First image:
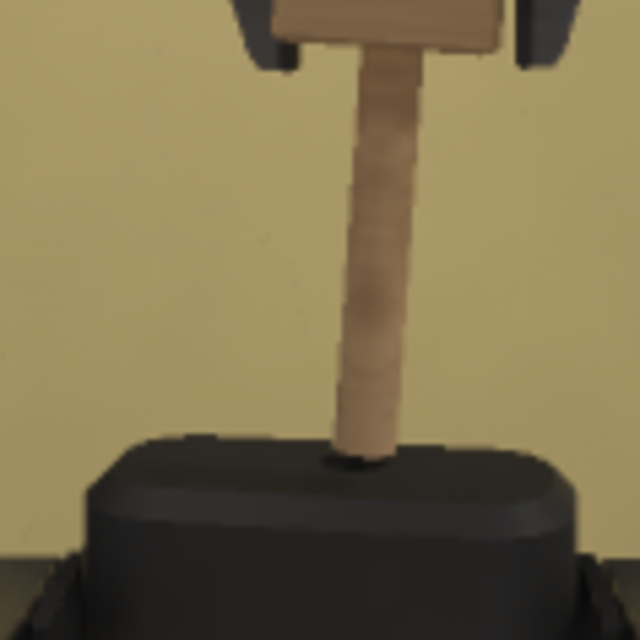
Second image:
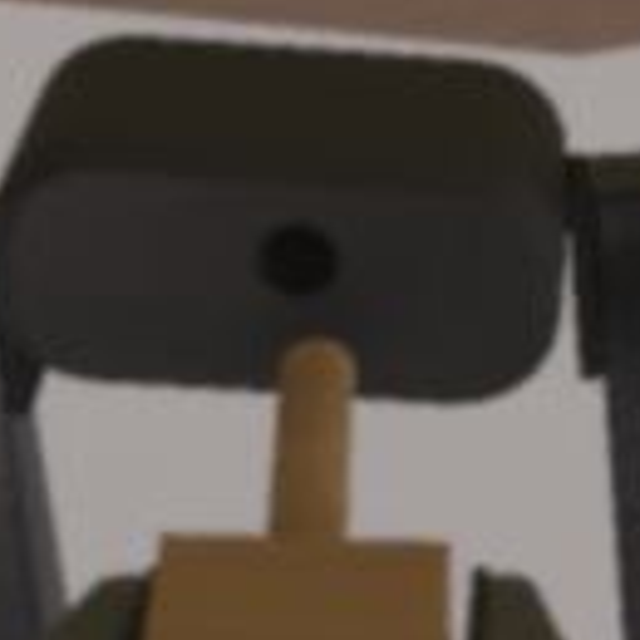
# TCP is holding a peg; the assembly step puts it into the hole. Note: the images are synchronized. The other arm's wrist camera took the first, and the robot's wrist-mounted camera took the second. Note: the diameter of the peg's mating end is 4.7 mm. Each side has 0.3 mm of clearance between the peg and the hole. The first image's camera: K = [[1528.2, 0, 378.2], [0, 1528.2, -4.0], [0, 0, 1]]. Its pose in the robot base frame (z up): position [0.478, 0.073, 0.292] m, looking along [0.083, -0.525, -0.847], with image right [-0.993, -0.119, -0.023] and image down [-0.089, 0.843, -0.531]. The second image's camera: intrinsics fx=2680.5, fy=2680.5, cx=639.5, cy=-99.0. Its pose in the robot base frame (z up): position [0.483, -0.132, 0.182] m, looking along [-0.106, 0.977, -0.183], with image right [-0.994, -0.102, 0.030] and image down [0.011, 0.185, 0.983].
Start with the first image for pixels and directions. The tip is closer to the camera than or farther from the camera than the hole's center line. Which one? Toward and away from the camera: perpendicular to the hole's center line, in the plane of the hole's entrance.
closer

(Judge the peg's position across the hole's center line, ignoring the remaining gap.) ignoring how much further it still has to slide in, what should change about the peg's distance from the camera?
make it farther
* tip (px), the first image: [365, 447]
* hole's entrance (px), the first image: [354, 461]
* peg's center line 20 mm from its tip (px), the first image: [383, 174]
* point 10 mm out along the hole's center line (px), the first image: [355, 331]
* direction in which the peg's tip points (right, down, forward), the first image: [-0.07, 1.00, -0.01]
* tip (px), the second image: [316, 370]
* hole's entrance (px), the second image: [297, 260]
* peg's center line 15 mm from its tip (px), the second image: [308, 502]
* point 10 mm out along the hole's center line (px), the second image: [280, 339]
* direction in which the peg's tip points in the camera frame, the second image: [-0.08, -0.35, 0.93]
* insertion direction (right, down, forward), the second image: [-0.02, -0.35, 0.94]
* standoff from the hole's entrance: 0.3 cm
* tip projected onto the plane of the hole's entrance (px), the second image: [320, 348]
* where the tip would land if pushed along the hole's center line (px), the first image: [364, 486]
